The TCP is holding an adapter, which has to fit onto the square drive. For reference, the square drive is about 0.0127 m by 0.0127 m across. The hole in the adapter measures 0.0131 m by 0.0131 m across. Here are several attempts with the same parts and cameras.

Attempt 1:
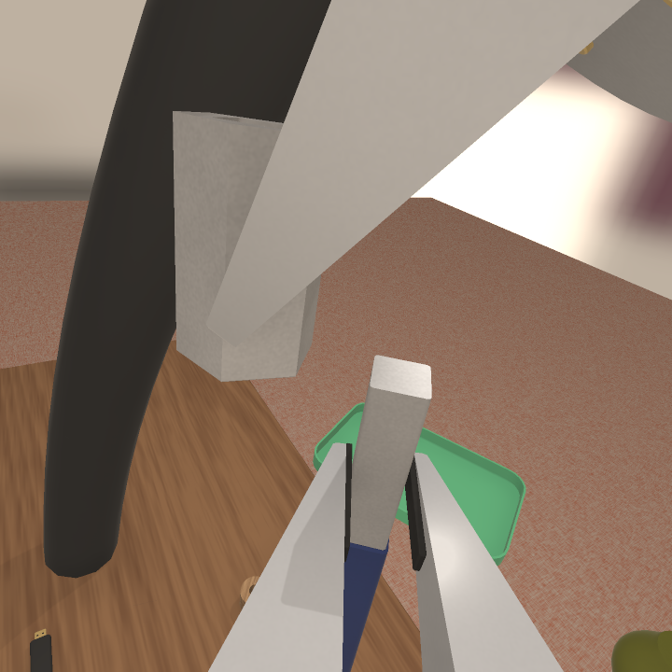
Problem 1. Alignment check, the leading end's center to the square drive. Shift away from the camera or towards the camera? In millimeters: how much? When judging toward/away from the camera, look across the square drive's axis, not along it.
0.4 mm towards

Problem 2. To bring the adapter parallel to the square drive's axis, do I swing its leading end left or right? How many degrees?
1 deg right

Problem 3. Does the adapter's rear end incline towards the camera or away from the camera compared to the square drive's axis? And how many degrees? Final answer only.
4 deg away

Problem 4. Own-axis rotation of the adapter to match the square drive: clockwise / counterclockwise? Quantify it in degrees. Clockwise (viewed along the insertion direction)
1 deg counterclockwise

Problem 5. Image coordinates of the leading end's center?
(247, 348)

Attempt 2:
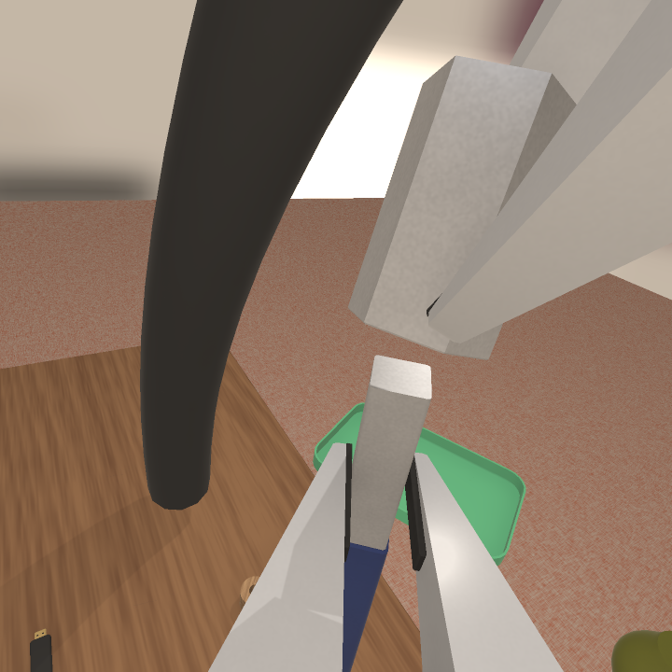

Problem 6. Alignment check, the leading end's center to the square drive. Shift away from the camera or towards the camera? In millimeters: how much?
4.2 mm away

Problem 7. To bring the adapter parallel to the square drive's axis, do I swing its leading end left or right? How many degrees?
6 deg right

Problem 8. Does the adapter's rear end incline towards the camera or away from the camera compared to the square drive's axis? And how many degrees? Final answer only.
21 deg away

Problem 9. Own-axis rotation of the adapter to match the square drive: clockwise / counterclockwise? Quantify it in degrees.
15 deg clockwise

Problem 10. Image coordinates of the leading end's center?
(414, 333)

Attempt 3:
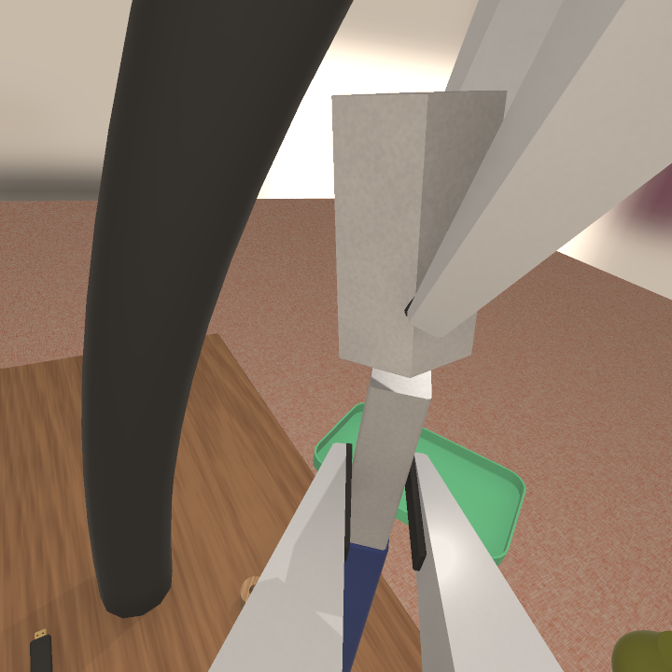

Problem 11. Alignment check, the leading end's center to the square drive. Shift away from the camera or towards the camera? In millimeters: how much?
1.4 mm away

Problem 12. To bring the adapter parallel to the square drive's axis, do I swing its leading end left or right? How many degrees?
9 deg left

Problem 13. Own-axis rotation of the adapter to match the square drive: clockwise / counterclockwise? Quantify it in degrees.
9 deg clockwise

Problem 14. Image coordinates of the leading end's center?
(400, 339)

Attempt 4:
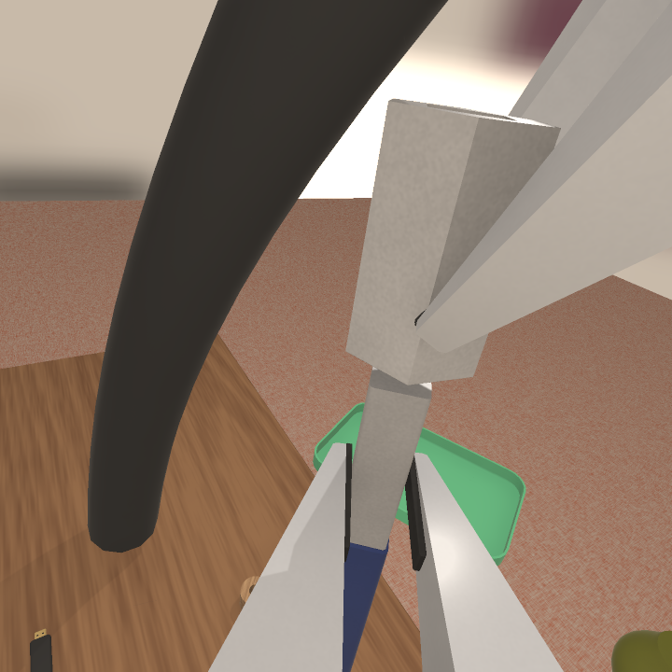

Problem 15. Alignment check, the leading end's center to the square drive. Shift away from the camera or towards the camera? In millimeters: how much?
0.0 mm

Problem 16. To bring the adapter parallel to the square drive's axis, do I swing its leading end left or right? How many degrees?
0 deg

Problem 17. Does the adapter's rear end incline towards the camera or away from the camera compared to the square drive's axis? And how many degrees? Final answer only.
0 deg

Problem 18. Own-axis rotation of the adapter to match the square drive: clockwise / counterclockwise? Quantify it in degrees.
0 deg

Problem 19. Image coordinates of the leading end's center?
(409, 346)

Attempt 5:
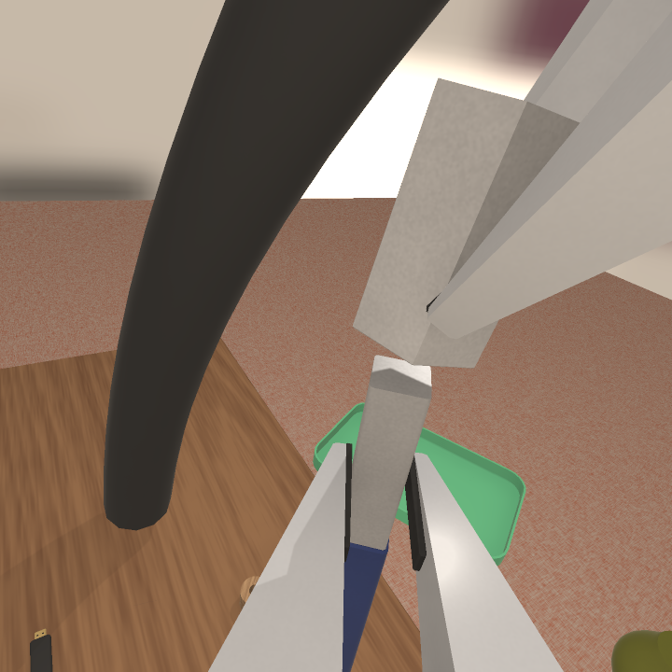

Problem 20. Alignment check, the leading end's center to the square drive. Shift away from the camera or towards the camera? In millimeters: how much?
2.0 mm towards

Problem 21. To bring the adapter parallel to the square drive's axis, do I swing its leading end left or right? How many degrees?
8 deg right

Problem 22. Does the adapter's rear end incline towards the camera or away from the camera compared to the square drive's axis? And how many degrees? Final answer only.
5 deg away

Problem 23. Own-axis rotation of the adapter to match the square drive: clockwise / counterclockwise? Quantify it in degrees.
1 deg counterclockwise

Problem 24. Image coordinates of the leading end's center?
(413, 332)

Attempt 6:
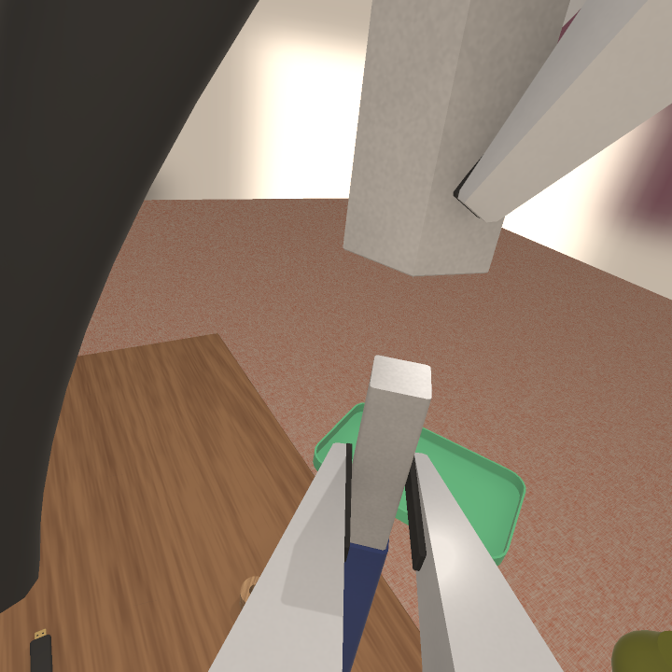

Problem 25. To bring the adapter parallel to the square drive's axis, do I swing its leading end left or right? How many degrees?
1 deg left

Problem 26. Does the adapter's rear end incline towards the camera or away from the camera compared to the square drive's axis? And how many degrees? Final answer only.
1 deg towards

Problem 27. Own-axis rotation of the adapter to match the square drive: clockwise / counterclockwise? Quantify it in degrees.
1 deg counterclockwise

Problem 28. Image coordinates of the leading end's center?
(415, 247)

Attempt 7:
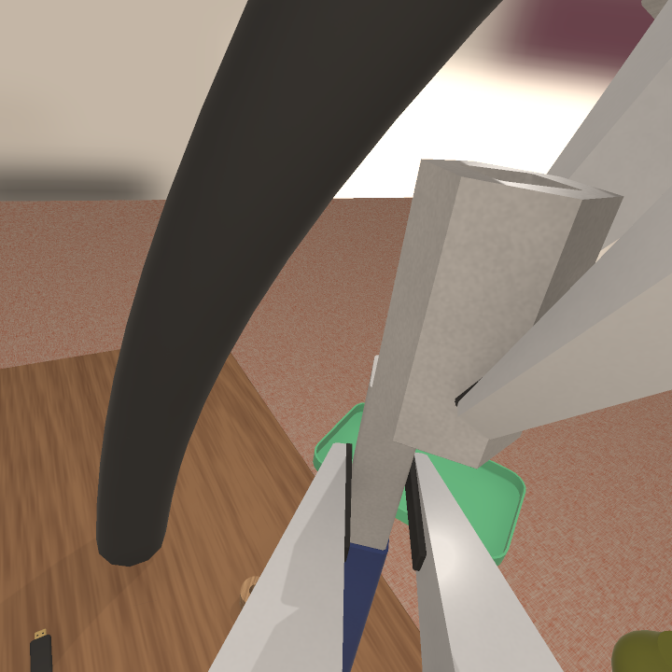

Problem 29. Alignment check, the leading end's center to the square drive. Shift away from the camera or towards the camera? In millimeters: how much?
9.6 mm away

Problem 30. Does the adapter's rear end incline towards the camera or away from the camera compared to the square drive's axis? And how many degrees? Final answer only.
2 deg away

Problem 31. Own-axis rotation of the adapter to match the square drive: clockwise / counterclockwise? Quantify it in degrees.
20 deg clockwise

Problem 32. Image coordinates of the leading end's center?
(442, 414)

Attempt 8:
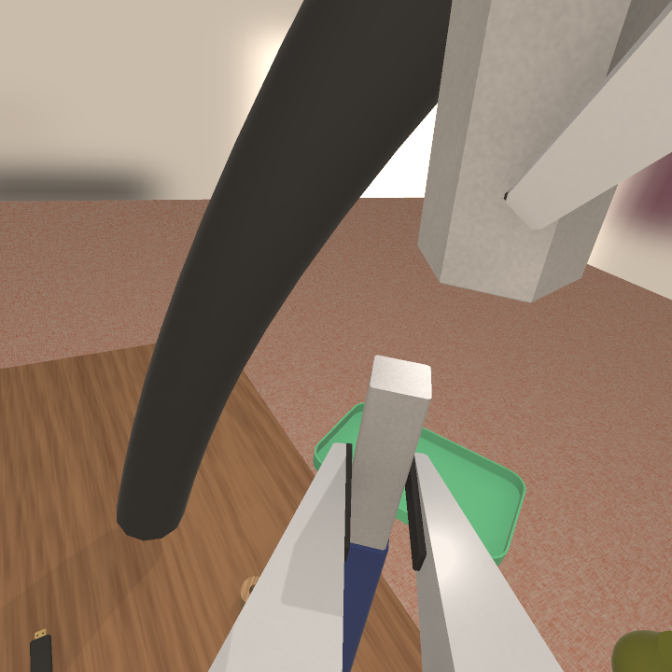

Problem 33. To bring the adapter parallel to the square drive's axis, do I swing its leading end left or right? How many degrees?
4 deg left

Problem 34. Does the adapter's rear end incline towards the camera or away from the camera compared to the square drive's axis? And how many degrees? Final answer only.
7 deg towards

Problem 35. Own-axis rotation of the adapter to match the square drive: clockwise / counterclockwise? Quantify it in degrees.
16 deg clockwise

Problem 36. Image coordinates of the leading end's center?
(494, 262)
